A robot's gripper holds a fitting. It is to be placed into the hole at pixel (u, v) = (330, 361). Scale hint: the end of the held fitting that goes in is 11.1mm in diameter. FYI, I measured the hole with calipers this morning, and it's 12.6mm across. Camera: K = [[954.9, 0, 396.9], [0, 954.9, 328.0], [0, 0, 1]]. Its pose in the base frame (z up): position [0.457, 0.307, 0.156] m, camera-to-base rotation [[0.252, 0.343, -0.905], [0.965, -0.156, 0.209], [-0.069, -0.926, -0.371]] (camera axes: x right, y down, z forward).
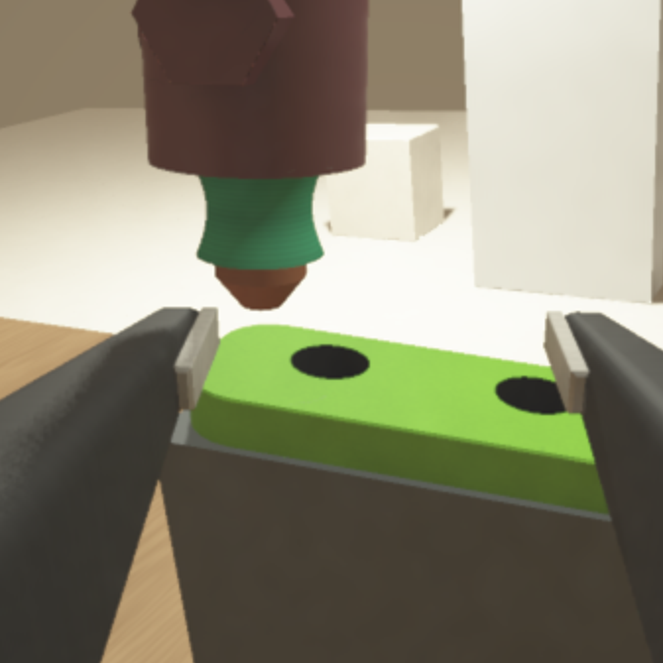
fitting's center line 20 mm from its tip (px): (258, 138)
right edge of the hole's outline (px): (370, 363)
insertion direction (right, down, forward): [-0.08, 0.91, 0.40]
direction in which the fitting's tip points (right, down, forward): [-0.02, 0.95, 0.32]
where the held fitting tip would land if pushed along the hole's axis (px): (257, 450)

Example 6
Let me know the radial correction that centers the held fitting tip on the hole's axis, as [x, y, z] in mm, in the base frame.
[-25.4, 14.5, -0.3]

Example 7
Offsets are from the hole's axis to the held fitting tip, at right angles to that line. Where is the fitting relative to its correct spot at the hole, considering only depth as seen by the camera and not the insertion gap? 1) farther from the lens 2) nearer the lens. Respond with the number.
2

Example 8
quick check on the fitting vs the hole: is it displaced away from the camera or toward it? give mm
toward the camera, 28 mm

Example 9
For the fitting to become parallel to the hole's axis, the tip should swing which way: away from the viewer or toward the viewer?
away

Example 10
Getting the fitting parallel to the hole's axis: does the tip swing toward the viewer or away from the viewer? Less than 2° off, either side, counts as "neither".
away

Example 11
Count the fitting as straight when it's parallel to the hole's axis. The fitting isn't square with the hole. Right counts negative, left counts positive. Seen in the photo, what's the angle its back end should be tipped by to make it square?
-3°

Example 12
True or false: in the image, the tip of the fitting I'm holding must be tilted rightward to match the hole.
False

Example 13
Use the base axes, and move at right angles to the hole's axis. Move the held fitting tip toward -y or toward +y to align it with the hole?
+y
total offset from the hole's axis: 29 mm
